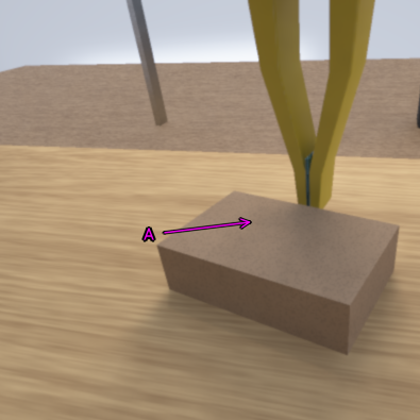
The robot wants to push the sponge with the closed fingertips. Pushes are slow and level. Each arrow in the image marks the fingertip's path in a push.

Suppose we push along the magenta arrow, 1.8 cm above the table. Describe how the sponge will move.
It slides, and turns clockwise by about 10° (seen from above).

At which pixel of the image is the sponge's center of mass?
(280, 258)

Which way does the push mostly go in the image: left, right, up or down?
right

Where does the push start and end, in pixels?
From (164, 232) to (249, 222)
